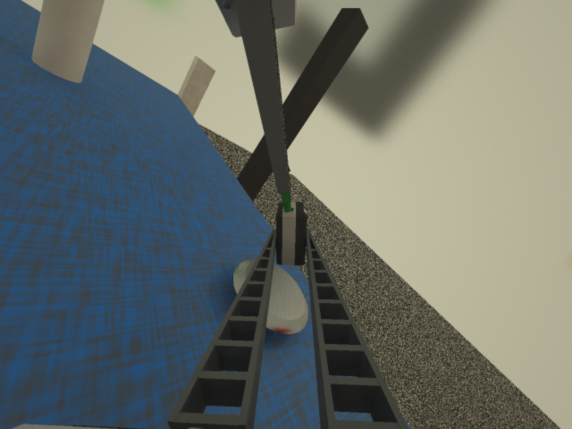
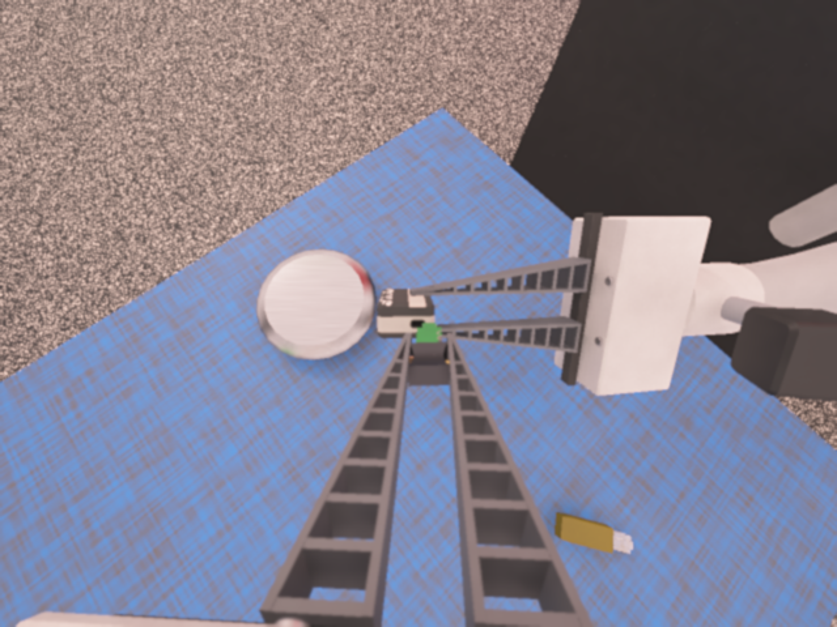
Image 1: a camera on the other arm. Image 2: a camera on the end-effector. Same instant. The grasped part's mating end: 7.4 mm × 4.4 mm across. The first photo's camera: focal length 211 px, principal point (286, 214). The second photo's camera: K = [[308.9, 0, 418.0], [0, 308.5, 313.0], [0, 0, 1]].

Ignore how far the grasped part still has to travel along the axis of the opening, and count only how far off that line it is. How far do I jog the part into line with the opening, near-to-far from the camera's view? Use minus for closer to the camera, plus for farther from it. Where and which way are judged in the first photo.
+5.7 mm
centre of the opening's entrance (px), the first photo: (289, 209)
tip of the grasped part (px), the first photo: (288, 210)
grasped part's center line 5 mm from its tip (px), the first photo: (286, 202)
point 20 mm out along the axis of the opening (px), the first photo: (290, 177)
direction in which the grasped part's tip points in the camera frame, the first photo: [0.15, 0.96, 0.23]
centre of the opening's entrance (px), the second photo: (417, 324)
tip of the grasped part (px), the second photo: (429, 326)
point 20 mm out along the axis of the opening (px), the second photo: (420, 338)
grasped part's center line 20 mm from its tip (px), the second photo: (429, 348)
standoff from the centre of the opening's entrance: 1.0 mm
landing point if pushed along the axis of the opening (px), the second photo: (429, 325)
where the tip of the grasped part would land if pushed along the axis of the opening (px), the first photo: (288, 212)
